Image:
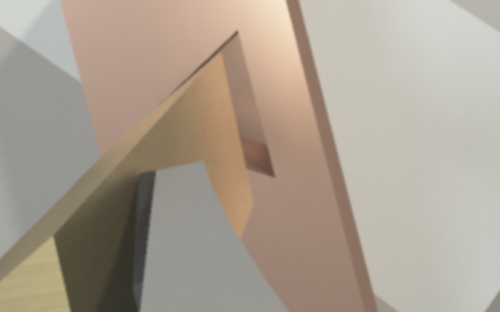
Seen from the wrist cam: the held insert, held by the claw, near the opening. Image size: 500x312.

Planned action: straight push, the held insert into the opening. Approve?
Not yet. Tilt the held insert's rear end 2.4° up in the image, pivoting on its leading end. Turn it 2.6° counterclockwise, as seen from its rear end. Then slide it straight in.
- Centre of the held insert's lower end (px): [193, 135]
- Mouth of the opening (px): [213, 113]
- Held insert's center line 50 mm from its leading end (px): [114, 246]
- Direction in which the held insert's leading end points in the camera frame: [0.23, -0.12, 0.97]
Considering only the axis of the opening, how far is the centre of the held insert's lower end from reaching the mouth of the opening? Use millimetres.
Hard to tell when looking along the axis: about 17 to 36 mm. A side view would settle it.
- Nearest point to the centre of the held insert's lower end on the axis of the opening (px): [193, 135]
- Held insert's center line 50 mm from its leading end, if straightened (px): [109, 224]
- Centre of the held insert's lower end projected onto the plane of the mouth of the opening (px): [213, 113]
